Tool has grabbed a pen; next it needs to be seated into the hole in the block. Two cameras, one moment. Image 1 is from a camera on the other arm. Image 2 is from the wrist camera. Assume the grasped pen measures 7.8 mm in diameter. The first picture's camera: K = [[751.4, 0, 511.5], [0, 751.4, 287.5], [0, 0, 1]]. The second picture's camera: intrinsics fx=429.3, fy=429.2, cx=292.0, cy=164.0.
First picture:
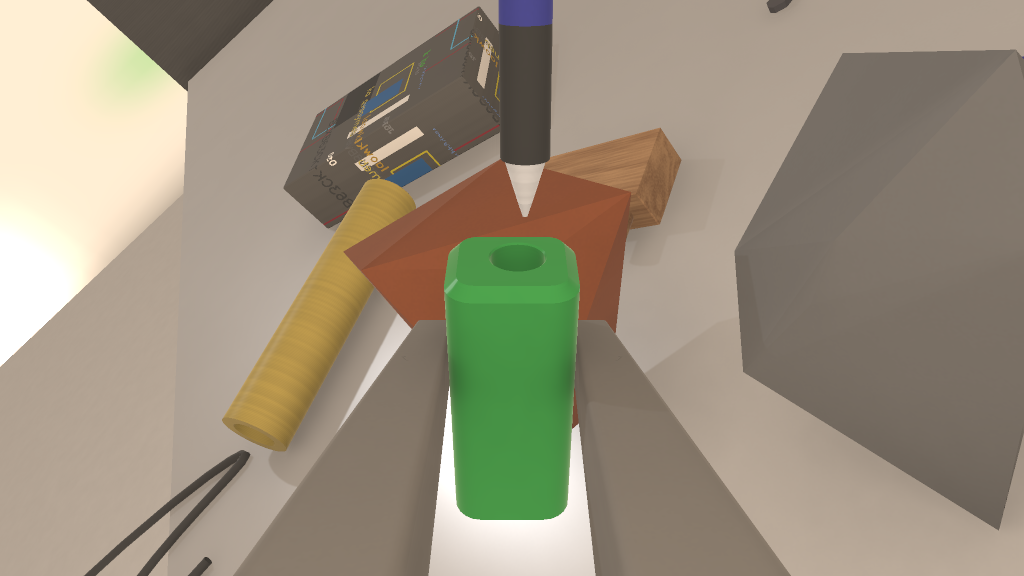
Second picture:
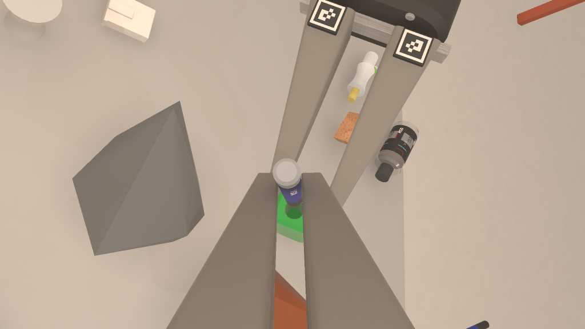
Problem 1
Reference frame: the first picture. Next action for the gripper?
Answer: Tilt the pen's tail end 6° to the near side, pivoting on its leading end. Shift the pen 1 mm left and 3 mm to the far side. Then slide it straight in.
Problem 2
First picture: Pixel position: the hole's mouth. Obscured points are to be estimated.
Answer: (517, 256)
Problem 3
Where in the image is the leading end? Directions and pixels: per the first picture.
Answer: (525, 216)
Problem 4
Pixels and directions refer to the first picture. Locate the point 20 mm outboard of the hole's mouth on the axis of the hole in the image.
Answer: (518, 146)
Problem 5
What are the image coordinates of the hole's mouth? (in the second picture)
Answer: (294, 209)
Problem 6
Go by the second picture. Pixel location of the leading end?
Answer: (294, 200)
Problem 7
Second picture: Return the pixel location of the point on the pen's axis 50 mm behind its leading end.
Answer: (291, 187)
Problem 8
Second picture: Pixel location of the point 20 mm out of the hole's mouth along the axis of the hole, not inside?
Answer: (294, 201)
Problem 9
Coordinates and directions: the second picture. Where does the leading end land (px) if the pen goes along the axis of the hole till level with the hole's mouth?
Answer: (294, 203)
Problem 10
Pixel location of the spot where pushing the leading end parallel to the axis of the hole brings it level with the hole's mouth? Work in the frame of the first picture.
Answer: (524, 264)
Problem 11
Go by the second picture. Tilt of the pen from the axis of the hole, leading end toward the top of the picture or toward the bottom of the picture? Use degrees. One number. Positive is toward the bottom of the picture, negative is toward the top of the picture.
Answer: -6
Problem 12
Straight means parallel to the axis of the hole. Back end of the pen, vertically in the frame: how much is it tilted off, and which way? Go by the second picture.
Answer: 6°, down
